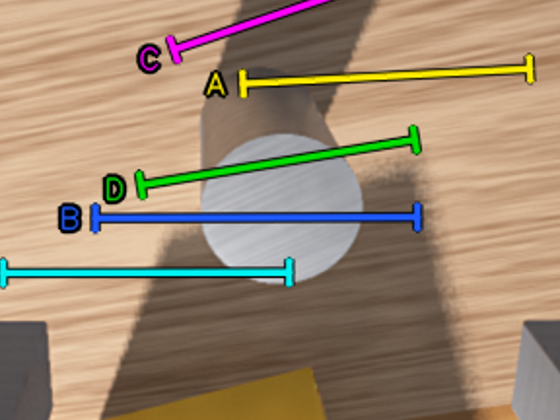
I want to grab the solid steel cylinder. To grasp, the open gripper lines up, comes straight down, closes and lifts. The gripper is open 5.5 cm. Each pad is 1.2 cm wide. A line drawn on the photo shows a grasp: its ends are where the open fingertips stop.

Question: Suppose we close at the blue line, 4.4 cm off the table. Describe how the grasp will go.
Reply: It's held firmly, and lifts cleanly.
